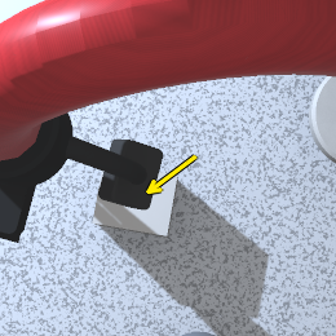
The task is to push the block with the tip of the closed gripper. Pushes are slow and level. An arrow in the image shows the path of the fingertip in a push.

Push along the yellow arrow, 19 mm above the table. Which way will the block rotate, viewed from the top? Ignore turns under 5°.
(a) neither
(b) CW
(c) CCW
b
